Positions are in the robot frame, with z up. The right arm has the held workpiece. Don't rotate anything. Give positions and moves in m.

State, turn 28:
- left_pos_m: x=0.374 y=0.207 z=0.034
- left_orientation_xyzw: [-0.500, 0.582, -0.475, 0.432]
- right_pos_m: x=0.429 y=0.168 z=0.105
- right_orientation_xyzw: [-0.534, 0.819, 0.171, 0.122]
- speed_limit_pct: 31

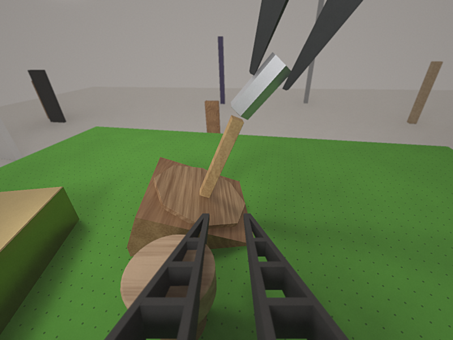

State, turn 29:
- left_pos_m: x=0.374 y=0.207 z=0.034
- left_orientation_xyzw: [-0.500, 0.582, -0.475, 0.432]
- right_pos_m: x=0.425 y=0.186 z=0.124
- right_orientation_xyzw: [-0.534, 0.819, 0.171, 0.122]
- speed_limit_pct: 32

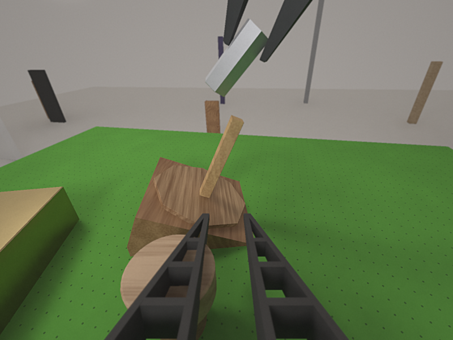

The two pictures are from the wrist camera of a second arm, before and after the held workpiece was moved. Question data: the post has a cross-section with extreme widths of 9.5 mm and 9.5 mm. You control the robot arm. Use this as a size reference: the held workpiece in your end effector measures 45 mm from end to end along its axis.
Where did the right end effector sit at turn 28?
x=0.429 y=0.168 z=0.105
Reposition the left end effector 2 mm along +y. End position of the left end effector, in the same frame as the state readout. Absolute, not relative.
x=0.374 y=0.209 z=0.034
